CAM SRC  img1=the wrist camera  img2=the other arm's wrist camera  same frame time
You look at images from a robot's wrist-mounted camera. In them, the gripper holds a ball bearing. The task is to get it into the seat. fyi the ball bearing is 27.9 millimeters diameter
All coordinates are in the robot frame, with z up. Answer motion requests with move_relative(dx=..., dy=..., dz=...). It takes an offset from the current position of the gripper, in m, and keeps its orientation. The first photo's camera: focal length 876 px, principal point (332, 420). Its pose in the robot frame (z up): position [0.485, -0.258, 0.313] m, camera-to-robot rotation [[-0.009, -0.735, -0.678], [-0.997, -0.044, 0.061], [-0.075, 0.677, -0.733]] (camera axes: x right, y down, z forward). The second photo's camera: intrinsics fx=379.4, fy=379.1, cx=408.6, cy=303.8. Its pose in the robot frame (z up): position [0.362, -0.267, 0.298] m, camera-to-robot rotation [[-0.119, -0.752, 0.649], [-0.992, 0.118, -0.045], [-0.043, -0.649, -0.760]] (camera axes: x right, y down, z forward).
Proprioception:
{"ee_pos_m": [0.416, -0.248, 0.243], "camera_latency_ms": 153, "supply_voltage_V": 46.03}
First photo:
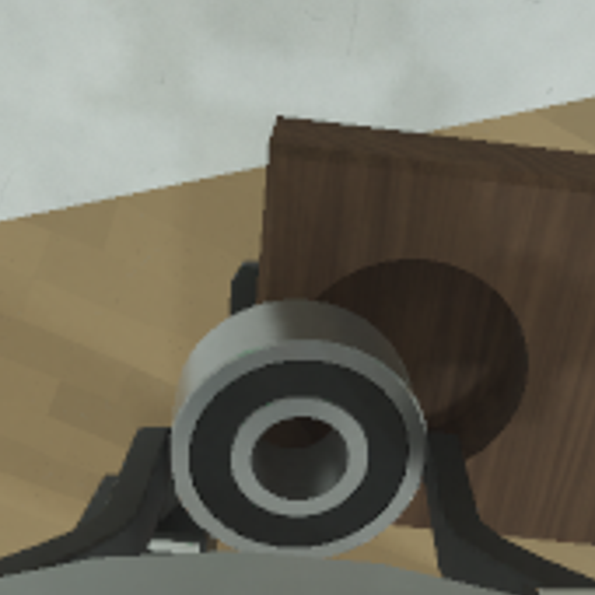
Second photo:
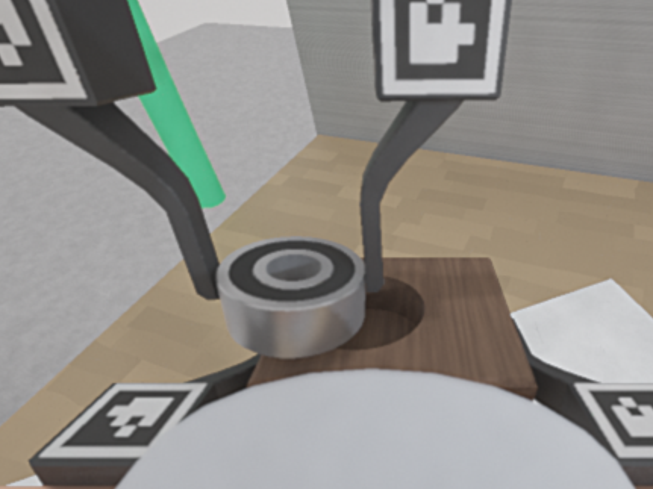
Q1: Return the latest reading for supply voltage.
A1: 46.03 V
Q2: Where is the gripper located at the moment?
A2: [0.416, -0.248, 0.243]
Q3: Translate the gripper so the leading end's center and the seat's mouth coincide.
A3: move_relative(dx=0.003, dy=-0.013, dz=-0.004)
